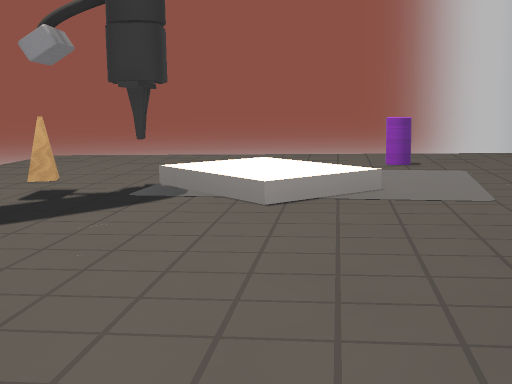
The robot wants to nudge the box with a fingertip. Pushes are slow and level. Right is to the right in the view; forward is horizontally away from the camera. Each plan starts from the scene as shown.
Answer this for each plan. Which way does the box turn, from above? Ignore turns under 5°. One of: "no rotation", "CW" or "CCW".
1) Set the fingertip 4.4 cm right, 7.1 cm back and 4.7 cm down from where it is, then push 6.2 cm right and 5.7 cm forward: no rotation
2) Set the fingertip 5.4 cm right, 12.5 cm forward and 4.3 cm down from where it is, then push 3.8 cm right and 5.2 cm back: no rotation
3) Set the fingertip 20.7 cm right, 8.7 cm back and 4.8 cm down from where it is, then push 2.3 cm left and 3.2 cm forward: no rotation
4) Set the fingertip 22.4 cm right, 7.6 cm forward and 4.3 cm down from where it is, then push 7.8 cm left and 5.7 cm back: no rotation
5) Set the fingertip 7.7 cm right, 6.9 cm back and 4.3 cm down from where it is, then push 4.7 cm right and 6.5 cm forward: no rotation
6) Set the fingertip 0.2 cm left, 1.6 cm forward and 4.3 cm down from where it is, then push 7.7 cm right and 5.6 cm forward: CW
